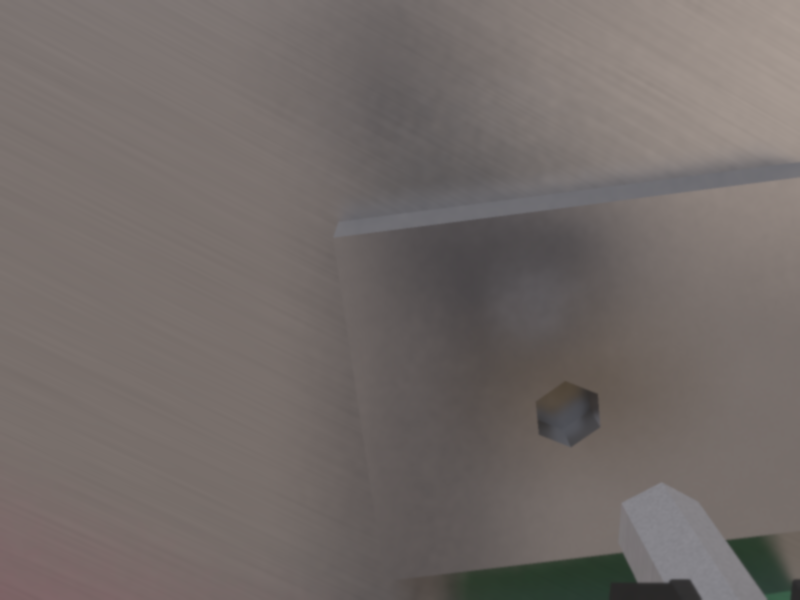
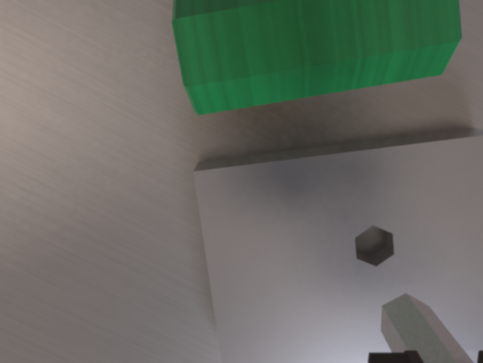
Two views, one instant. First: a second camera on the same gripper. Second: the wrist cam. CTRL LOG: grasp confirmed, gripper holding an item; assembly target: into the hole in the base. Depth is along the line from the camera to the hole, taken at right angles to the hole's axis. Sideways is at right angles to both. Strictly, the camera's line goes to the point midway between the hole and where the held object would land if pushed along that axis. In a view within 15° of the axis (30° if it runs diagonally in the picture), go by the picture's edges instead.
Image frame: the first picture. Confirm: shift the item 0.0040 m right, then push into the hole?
No. That move goes the wrong way. Swing the item's back end 2° closer to the camera, pivoting on its tip. Turn it 7° counterclockwise, as seen from its back end. Shift the item 0.0040 m left. Then guide it straight in.
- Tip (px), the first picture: (657, 522)
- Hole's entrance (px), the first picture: (568, 414)
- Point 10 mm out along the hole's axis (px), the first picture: (579, 436)
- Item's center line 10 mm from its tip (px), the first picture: (683, 564)
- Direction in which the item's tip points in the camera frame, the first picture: [-0.03, -0.29, 0.96]
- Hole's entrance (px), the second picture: (374, 246)
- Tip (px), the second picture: (404, 318)
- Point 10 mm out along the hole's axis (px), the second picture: (382, 257)
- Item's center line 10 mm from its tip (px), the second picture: (418, 339)
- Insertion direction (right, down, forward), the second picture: [0.01, -0.20, 0.98]
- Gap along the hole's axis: 0.0438 m
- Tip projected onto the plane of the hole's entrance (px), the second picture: (363, 252)
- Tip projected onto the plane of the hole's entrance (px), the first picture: (587, 403)
